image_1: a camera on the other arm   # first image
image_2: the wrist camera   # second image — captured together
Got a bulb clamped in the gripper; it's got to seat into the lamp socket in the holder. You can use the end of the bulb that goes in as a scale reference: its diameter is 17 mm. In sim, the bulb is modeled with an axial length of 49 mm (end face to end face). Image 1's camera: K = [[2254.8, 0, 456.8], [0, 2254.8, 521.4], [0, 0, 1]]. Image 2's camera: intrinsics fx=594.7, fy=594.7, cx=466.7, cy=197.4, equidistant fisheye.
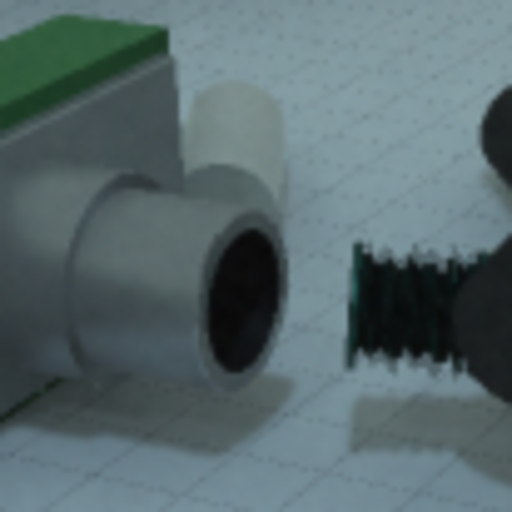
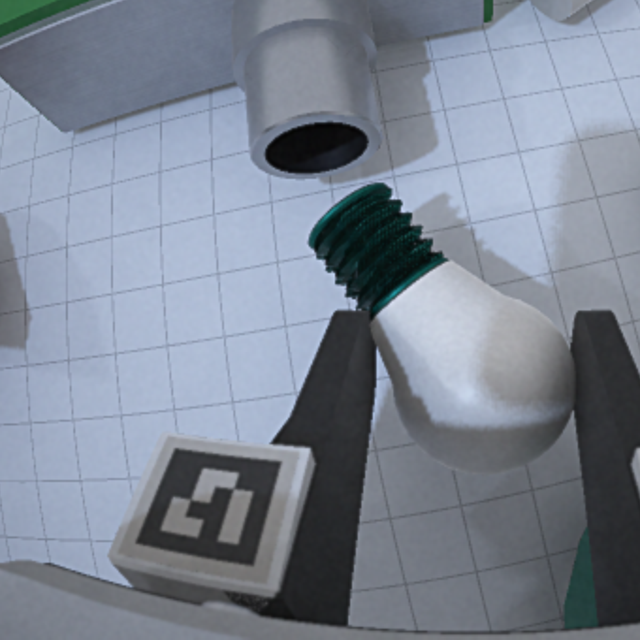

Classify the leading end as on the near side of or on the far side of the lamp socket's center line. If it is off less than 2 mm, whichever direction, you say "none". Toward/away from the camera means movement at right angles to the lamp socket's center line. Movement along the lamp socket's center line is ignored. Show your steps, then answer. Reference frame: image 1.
Image 1: leading end at [348, 305], lamp socket at [244, 301]
Image 2: leading end at [346, 214], lamp socket at [316, 149]
Let g be the gap along the axis, d the offset away from image 1's camera, and s the offset downward in image 1
s ≈ -1.7 mm
In image 1 it looks 12.9 mm out along the axis: 0.88 g + 0.48 d = 12.9
In image 2 it looks 3.3 mm across the axis (right is positive): 0.96 d - 0.27 s = 3.3
Solving: g = 13.0 mm, d = 3.0 mm
Answer: Far side

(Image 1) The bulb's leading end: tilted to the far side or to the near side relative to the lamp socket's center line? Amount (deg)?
26° to the near side

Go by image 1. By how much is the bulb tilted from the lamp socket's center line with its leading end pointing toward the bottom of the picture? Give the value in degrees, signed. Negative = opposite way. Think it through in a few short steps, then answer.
Leading end at [348, 305]
10 mm back along its center line: [428, 311]
If it were straight, that would be at [421, 318]
The difference has a component of 7.9 px toward the top of the picture
At about 8.09 px/mm, that's 7.9 / 8.09 = 1.0 mm
Its back end leans asin(1.0 / 10) = 6° that way, so its leading end points toward the bottom of the picture
Answer: +6
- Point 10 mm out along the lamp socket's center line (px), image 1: [314, 313]
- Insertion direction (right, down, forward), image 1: [-0.91, -0.19, 0.38]
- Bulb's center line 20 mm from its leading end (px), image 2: [422, 309]
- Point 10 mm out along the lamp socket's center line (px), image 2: [324, 202]
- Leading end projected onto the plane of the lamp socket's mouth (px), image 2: [335, 144]
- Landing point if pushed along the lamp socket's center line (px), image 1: [257, 289]

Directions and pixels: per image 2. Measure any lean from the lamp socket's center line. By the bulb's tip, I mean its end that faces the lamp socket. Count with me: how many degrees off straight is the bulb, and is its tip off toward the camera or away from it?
2 degrees, toward the camera.

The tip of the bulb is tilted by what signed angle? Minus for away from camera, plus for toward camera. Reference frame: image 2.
+2°
